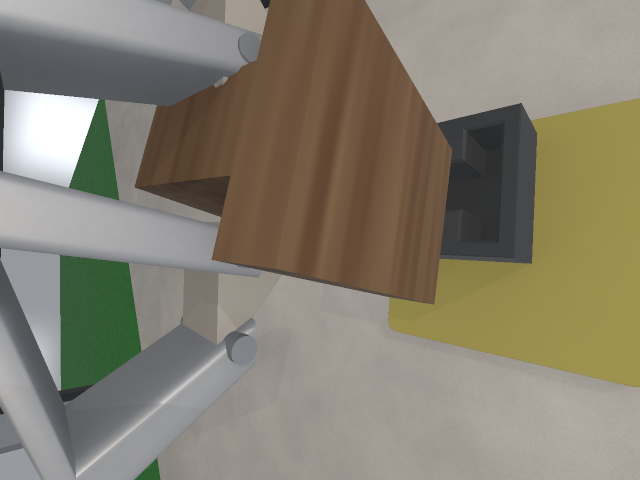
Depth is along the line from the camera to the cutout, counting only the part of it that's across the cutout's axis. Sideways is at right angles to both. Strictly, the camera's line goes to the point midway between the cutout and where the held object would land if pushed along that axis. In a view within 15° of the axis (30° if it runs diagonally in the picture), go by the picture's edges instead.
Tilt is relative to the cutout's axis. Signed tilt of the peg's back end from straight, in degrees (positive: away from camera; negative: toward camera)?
-2.7°

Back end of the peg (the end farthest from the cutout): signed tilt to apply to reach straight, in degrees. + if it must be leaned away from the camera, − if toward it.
2.7°

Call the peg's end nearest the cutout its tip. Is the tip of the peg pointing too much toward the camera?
No

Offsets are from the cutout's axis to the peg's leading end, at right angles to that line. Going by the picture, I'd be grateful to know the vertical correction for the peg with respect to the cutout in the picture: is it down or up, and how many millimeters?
Up, 20 mm

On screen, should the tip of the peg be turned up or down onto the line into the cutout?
up

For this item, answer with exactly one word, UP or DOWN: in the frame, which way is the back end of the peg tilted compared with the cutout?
UP
